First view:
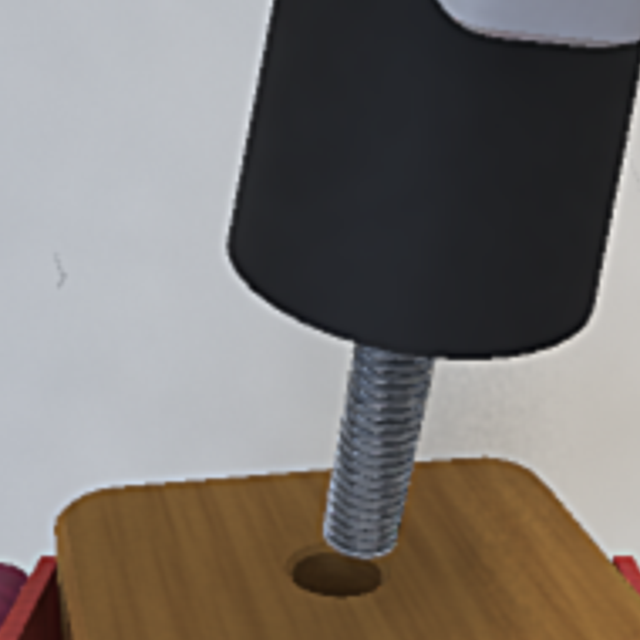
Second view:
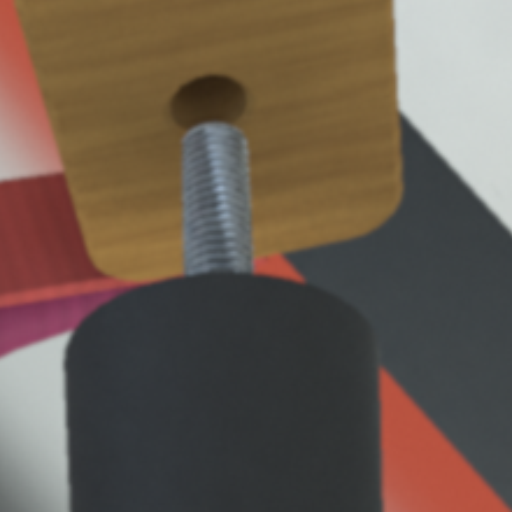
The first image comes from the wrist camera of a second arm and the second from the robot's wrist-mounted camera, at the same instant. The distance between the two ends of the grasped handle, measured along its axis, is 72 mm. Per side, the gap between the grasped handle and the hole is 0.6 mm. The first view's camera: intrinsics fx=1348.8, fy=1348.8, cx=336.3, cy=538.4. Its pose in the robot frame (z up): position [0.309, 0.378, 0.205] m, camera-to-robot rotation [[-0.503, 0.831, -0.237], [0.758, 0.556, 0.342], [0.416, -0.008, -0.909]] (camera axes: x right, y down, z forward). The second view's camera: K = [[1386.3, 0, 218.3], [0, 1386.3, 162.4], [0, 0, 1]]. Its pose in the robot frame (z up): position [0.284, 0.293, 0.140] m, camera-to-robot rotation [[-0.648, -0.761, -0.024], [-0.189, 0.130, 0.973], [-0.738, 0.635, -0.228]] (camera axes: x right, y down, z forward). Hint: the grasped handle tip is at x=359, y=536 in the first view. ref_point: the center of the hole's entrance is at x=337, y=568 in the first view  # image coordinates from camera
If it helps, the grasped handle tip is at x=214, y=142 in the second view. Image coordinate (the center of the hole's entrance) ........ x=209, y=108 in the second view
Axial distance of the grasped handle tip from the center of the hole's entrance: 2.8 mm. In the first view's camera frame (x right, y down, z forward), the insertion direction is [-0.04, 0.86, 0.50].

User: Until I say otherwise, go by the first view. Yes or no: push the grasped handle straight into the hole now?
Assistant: No. Swing the grasped handle's rear end 6 degrees left and 7 degrees to the far side, pivoting on its tip. Move the grasped handle 2 mm left. Then slide it straight in.
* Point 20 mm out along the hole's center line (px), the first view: x=350, y=328
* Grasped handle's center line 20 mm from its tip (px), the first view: x=403, y=307
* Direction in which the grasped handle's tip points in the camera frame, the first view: [-0.14, 0.79, 0.60]
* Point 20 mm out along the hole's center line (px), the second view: x=249, y=275
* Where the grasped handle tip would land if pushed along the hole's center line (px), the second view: x=209, y=121
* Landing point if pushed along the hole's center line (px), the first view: x=357, y=568
